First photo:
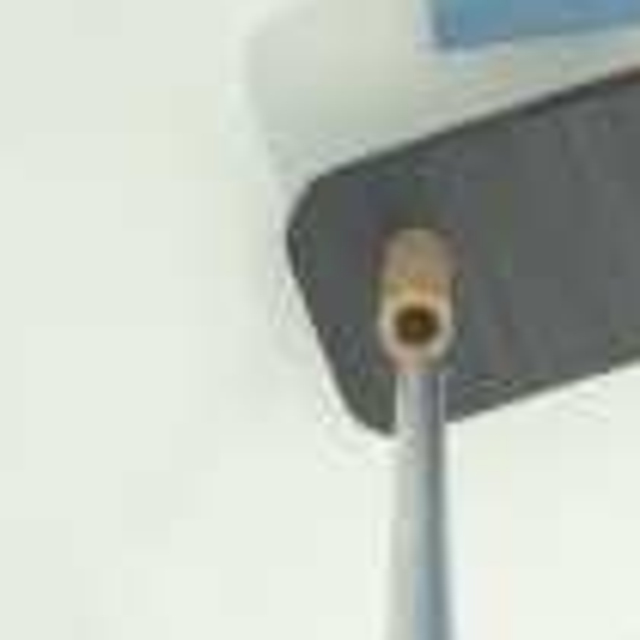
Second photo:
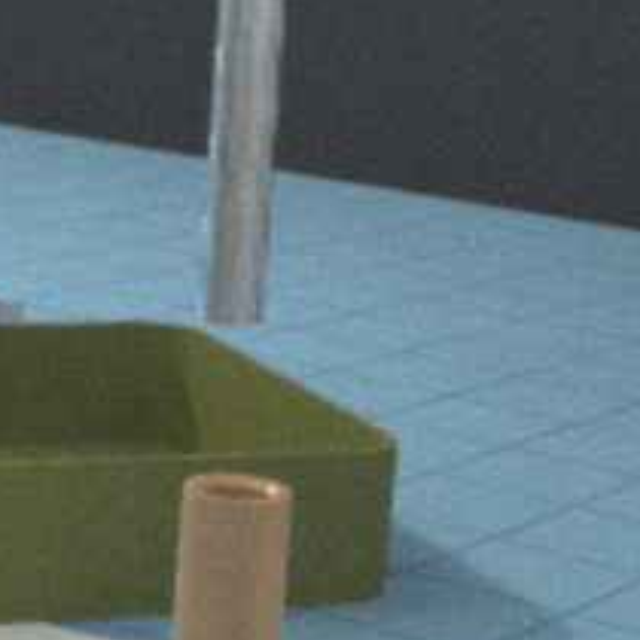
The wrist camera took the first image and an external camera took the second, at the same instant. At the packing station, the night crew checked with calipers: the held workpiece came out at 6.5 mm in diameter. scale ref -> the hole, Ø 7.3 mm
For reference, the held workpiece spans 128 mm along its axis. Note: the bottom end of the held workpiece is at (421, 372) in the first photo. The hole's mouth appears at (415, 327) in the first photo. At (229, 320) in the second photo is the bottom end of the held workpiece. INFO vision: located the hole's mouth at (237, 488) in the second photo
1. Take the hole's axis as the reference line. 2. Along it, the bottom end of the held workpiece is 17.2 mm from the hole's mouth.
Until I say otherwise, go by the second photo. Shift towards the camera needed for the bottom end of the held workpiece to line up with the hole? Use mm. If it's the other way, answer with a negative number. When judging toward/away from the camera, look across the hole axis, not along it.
1.7
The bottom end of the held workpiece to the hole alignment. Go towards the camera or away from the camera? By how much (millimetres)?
towards, 1.7 mm
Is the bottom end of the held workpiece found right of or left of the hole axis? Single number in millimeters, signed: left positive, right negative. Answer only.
2.1
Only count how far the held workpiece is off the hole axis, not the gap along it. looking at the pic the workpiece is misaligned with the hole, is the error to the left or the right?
to the left
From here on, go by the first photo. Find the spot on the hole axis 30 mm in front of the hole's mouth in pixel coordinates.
(414, 380)
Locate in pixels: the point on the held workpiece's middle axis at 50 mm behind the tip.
(421, 489)
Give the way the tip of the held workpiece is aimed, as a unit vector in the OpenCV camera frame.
[0.00, -0.39, 0.92]
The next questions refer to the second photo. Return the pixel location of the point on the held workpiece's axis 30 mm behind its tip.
(251, 26)
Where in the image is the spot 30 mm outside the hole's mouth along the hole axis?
(259, 200)
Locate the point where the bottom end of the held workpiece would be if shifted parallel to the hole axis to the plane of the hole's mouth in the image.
(217, 482)
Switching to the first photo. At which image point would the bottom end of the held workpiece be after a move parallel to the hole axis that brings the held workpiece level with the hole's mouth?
(421, 343)
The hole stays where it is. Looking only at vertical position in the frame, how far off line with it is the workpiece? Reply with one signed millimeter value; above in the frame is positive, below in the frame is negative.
-2.6 mm
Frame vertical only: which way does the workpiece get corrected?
Toward the top
